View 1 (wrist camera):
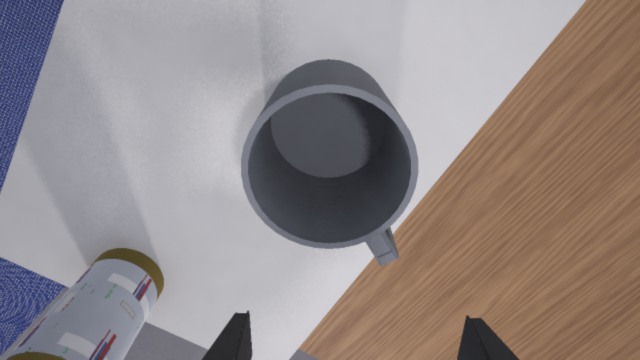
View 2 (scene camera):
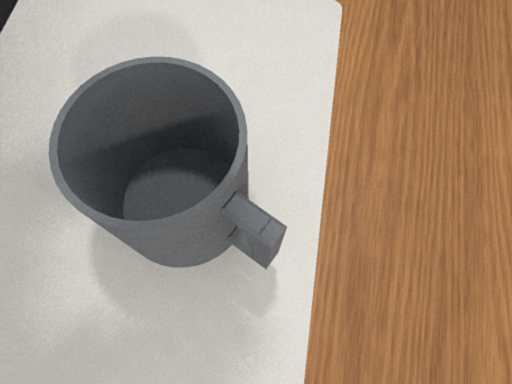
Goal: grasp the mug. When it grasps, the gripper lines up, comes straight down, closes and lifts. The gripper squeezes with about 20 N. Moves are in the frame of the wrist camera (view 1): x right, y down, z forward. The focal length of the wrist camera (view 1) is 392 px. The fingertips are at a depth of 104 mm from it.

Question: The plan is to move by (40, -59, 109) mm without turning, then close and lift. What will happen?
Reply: It's held firmly, and lifts cleanly.
